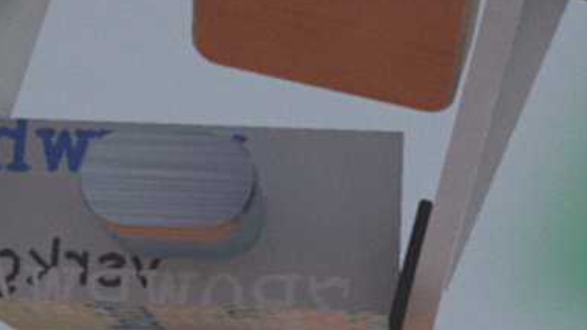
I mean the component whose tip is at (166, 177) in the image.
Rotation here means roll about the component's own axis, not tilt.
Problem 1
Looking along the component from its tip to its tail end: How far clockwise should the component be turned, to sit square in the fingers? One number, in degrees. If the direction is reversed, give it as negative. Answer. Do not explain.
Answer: 12.7

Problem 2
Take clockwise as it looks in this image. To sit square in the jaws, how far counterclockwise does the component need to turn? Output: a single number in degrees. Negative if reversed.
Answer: -12.7

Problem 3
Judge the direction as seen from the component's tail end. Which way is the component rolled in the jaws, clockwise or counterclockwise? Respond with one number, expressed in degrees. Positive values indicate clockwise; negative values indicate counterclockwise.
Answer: 12.7

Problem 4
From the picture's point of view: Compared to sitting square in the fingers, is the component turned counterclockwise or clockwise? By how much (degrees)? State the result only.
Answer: 12.7° counterclockwise
